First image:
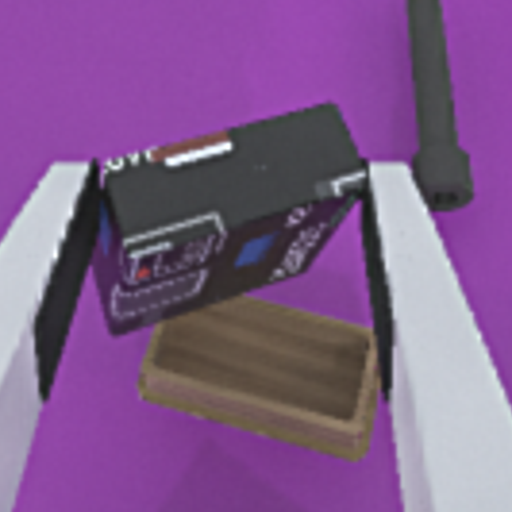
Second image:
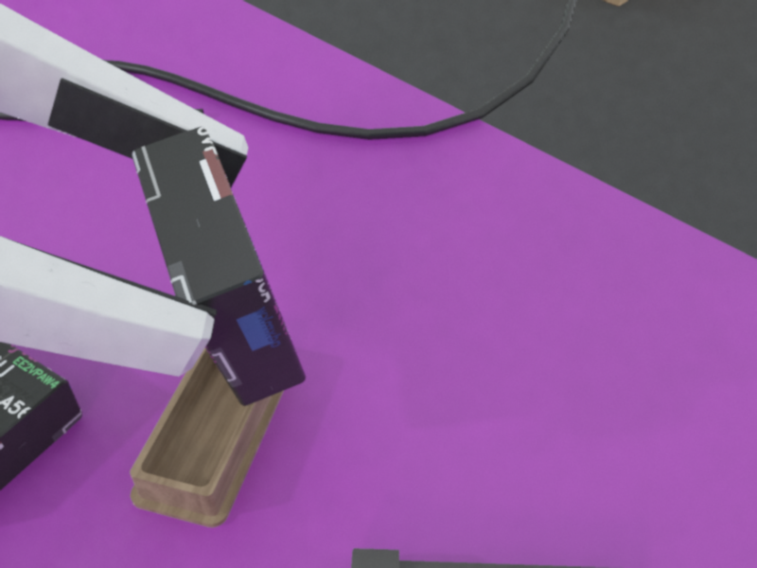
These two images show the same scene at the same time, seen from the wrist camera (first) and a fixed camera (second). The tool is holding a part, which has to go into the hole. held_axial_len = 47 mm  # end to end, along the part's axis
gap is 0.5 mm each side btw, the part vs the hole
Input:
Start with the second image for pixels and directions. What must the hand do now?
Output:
Swing the part's top 9° right and 11° away from the camera, pivoting on its leading end. Turn it 37° clockwise, as seen from its top. Shift the part 14 mm left and 8 mm towards the camera. Then guide it straight in.

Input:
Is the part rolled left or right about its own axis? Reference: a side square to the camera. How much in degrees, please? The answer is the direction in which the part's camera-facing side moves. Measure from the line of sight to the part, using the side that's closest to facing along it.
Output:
Left, 5°

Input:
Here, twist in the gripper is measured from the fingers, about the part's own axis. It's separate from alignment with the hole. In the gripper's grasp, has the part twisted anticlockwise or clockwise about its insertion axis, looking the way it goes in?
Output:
Anticlockwise

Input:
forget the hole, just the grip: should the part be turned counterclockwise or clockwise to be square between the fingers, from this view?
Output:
clockwise
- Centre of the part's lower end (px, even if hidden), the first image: [201, 264]
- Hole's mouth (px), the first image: [261, 351]
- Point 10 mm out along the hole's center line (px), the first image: [259, 333]
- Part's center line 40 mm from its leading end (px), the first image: [233, 189]
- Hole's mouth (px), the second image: [209, 406]
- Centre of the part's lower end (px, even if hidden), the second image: [248, 323]
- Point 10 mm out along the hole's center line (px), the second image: [204, 383]
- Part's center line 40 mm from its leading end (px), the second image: [203, 229]
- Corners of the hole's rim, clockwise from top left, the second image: [212, 337], [272, 350], [206, 488], [138, 470]
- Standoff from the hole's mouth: 19 mm
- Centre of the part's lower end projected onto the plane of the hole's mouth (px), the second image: [256, 370]
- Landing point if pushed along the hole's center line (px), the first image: [208, 302]

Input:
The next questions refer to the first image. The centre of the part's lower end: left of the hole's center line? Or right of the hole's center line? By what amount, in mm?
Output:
Left, 10 mm

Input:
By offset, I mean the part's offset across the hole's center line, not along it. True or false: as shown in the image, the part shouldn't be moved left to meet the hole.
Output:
True
